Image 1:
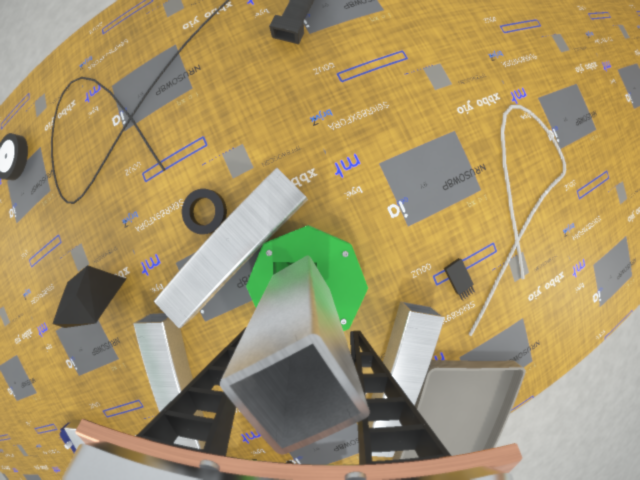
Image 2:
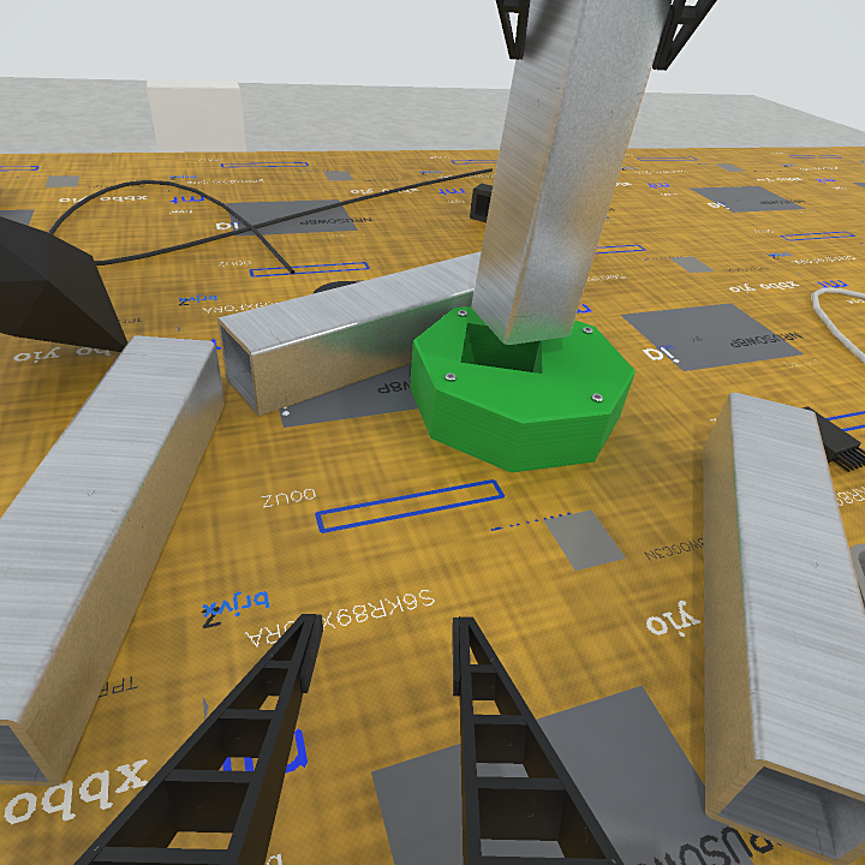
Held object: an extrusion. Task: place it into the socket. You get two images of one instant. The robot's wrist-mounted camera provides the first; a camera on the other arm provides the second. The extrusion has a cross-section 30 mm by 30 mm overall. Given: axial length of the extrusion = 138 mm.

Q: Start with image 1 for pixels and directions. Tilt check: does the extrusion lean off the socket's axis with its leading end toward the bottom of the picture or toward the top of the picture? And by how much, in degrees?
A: 1° up
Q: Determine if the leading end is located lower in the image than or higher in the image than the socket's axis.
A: higher
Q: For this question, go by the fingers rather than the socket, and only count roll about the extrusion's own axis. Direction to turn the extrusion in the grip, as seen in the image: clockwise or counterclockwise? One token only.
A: clockwise
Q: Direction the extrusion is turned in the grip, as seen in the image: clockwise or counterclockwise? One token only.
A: counterclockwise
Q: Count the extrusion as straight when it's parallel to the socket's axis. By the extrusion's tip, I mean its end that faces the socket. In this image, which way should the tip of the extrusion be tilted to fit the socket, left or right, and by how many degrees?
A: Right, 2 degrees
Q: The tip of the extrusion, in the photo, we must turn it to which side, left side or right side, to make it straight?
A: right
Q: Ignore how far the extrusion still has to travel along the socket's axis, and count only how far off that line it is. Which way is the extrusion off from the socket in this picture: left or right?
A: right
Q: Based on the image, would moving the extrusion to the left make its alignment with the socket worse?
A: No
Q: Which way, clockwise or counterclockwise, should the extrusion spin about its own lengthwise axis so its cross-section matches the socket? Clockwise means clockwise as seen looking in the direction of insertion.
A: clockwise
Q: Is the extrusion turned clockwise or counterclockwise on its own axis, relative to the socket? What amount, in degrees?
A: 31° counterclockwise
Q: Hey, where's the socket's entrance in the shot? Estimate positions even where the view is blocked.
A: (294, 284)
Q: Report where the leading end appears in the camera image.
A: (300, 284)
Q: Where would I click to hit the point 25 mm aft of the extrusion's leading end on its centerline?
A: (300, 293)
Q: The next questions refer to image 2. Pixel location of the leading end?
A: (520, 320)
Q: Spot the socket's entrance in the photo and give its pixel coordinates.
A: (502, 347)
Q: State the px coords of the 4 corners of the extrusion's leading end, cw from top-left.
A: (469, 305), (533, 298), (572, 336), (505, 345)
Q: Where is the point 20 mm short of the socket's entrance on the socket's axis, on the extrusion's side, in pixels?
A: (510, 301)
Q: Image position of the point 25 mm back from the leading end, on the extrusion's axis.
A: (534, 260)
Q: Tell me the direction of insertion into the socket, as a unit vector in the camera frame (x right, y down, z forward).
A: [-0.08, 0.77, 0.63]
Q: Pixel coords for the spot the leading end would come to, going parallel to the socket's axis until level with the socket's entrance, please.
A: (515, 345)
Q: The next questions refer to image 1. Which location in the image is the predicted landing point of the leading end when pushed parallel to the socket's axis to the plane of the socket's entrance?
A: (301, 280)
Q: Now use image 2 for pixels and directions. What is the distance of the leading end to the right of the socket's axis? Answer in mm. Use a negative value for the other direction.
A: +4.7
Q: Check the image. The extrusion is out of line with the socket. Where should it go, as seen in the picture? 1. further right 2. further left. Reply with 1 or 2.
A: 2
